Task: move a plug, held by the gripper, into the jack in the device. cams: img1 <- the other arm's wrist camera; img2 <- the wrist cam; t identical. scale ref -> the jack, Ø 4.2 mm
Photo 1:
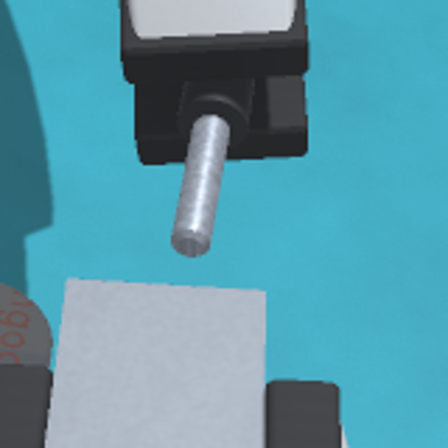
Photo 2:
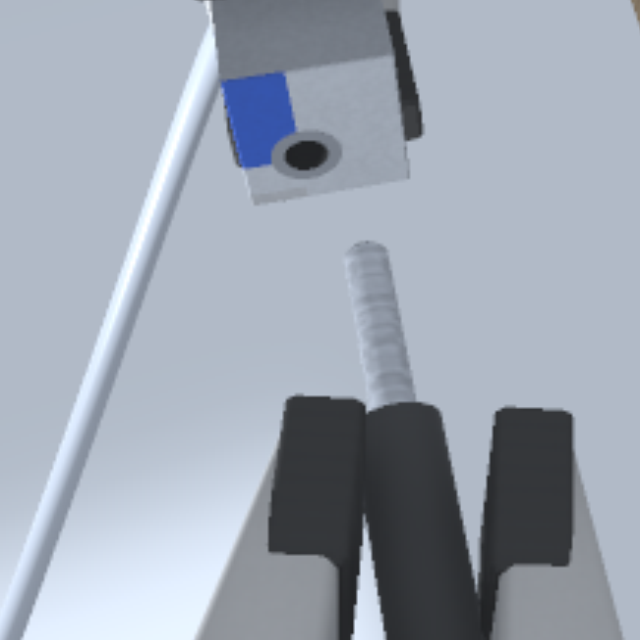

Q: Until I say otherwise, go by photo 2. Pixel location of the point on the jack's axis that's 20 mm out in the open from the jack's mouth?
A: (333, 320)
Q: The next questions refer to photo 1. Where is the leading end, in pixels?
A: (189, 247)
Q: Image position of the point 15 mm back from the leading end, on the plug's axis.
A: (208, 144)
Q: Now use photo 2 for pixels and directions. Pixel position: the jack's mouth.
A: (306, 155)
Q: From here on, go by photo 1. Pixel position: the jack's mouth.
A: (192, 328)
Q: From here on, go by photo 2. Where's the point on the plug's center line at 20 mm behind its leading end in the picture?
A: (400, 445)
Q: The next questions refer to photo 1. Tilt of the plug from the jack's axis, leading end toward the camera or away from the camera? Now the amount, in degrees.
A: 0.0 deg
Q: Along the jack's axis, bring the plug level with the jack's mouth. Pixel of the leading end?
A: (183, 353)
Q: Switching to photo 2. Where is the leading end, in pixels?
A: (364, 250)
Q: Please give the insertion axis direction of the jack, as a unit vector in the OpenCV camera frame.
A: [-0.24, -0.75, 0.61]
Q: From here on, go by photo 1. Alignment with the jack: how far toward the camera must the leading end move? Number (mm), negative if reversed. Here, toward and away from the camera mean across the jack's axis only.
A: 4
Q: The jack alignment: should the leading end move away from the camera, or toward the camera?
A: Toward
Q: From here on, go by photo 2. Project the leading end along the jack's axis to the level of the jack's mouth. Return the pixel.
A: (345, 144)
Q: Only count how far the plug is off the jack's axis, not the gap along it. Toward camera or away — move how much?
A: 1 mm away from the camera.
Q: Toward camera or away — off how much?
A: 1 mm toward the camera.
